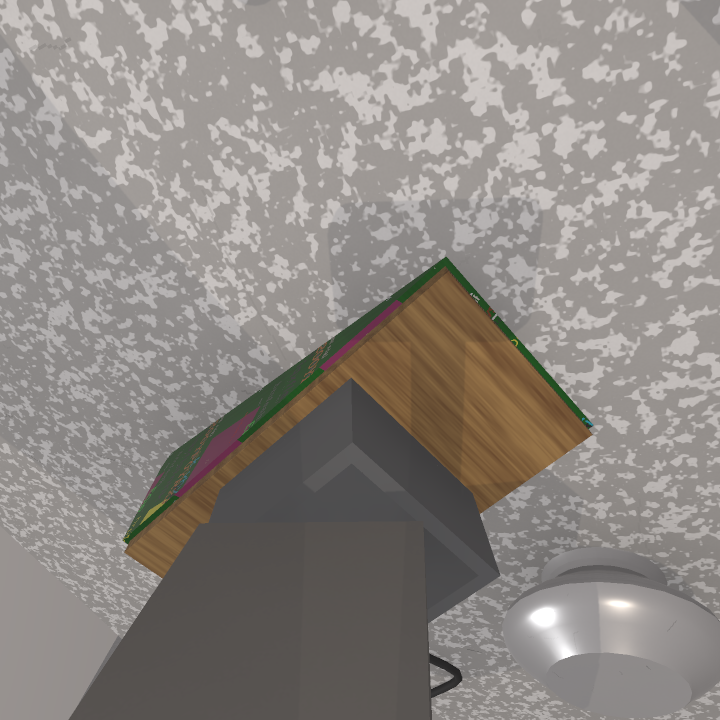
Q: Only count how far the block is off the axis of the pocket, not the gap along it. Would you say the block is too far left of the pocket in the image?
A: Yes

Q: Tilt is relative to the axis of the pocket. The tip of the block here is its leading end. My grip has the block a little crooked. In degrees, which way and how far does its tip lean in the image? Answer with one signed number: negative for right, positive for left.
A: -7°

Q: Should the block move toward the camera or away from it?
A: away

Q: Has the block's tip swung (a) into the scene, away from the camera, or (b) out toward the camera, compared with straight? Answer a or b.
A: a

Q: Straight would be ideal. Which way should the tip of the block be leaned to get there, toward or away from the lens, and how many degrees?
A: Toward the lens, 8°

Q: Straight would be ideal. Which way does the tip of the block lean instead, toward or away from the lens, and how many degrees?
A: Away from the lens, 8°
